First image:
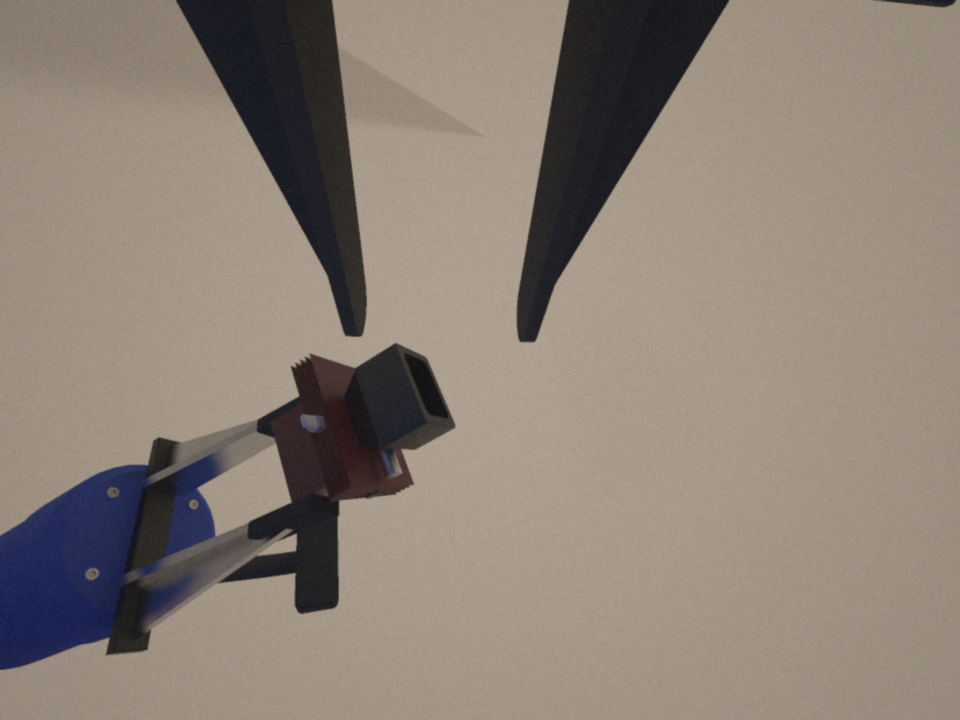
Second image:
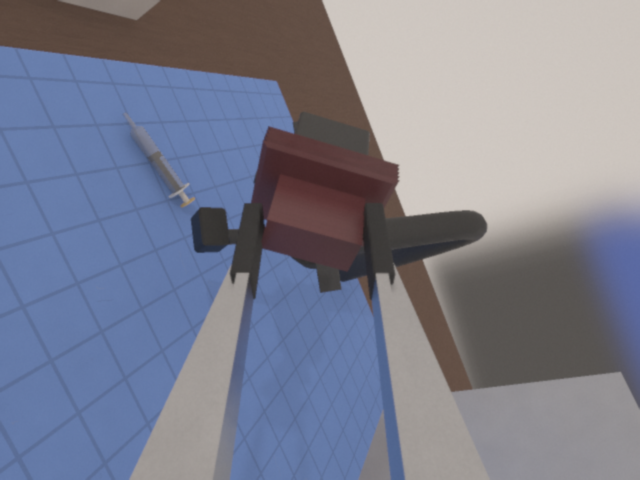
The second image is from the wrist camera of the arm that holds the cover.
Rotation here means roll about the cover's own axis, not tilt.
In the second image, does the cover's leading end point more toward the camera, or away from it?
away
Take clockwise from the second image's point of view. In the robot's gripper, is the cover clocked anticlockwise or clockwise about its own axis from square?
clockwise
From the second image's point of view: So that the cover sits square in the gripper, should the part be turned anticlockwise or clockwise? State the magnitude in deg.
anticlockwise, 15°
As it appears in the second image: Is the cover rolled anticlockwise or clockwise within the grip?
clockwise
